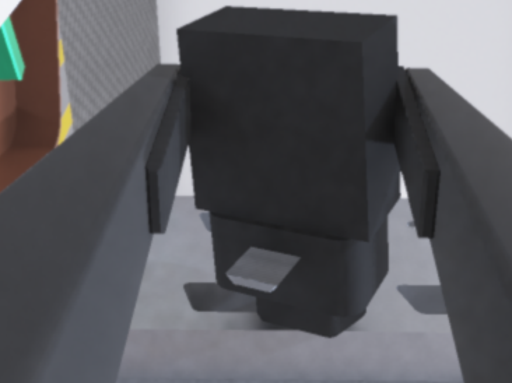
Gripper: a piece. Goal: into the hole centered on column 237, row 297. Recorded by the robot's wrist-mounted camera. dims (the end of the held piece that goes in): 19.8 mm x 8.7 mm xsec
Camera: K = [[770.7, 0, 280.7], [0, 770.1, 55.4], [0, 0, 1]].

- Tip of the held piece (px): [305, 315]
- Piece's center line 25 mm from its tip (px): [296, 183]
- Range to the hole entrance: 14.5 cm
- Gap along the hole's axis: 1 mm
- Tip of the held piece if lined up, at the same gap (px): [237, 293]
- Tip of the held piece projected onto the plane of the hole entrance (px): [305, 319]
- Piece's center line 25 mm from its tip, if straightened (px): [308, 181]

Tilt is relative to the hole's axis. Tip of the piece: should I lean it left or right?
Left.

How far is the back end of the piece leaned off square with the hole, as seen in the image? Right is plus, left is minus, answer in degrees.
-4°

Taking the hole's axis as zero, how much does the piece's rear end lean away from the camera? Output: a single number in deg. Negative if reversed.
-1

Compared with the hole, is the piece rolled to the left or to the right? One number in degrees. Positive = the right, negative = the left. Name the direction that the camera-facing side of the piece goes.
-26

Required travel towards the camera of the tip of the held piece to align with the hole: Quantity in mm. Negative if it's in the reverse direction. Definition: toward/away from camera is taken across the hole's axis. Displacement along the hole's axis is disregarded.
-7

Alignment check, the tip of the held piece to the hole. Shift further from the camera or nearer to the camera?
Further
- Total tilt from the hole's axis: 4 degrees
